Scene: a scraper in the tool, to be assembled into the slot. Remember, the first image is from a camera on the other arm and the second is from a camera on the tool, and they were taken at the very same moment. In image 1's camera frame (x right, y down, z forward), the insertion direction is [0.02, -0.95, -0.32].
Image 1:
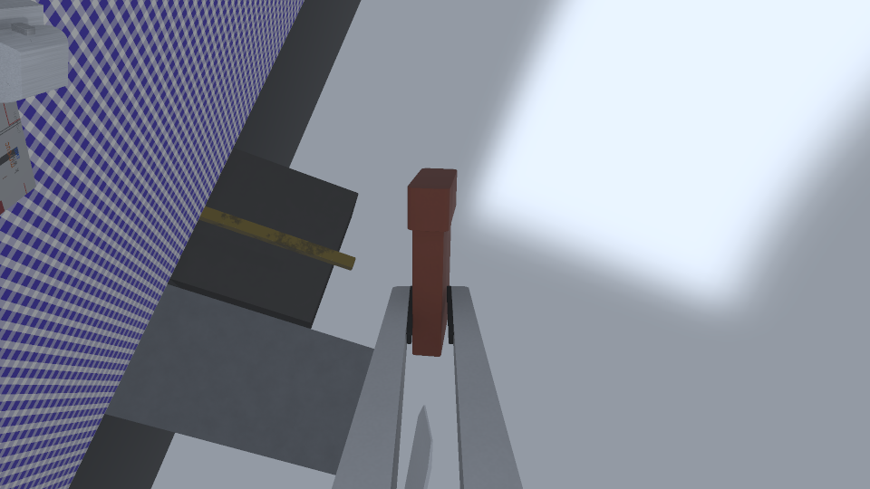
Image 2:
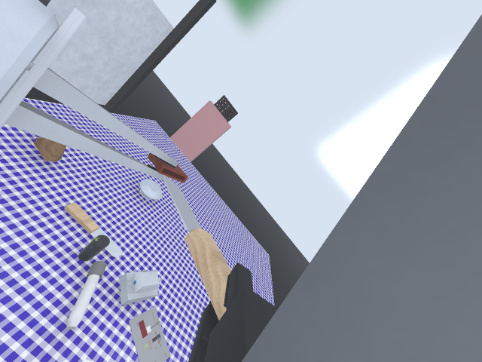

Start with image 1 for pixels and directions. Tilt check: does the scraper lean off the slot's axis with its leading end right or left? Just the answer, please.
right

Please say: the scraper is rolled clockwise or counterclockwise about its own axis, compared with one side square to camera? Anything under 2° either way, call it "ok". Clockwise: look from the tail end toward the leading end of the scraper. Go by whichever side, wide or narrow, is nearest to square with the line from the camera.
clockwise

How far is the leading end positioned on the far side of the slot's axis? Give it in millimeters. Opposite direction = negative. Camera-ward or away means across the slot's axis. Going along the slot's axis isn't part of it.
-12.8

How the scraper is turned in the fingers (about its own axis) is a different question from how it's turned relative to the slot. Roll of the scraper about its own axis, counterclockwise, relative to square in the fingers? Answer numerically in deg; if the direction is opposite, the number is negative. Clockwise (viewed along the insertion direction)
-11.9

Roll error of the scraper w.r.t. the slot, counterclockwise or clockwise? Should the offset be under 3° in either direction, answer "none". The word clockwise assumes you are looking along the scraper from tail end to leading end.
clockwise

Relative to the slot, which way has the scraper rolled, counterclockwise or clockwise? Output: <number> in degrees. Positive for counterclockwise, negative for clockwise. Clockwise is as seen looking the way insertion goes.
-16.6

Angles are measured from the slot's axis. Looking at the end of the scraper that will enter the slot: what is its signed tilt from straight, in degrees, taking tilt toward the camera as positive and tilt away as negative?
6.2°

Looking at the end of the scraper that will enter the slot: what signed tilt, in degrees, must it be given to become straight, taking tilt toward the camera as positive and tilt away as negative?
-6.2°

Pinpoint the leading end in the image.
(428, 422)

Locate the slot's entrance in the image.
(431, 333)

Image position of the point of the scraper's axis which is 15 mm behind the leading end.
(421, 455)

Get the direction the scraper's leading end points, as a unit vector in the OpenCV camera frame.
[0.15, -0.90, -0.41]

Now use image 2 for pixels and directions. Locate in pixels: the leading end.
(170, 179)

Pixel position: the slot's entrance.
(174, 174)

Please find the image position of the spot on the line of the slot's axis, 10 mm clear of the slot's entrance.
(177, 178)

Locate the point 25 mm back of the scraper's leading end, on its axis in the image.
(178, 196)

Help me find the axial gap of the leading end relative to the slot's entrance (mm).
26.3

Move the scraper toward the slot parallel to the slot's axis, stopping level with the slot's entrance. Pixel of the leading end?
(163, 169)

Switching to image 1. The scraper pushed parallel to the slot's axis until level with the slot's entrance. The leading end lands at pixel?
(429, 353)

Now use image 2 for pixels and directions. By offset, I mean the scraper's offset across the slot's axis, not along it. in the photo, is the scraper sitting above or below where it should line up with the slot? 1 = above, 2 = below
1

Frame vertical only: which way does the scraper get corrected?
Toward the bottom
